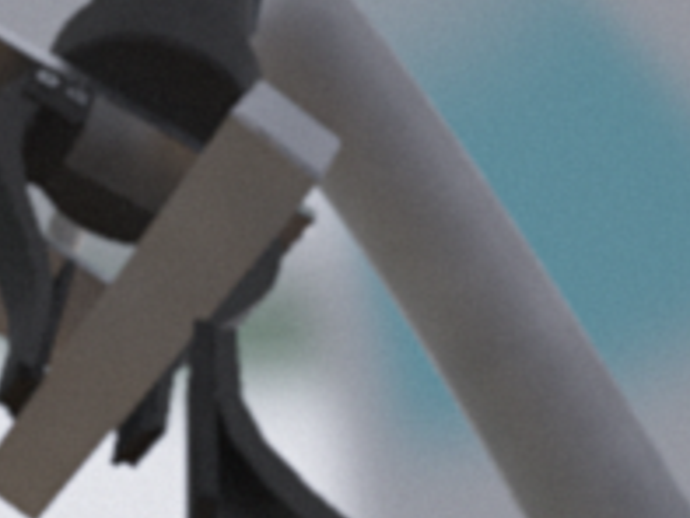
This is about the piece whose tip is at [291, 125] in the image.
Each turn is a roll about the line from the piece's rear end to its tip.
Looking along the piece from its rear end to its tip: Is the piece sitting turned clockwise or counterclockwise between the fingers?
Counterclockwise
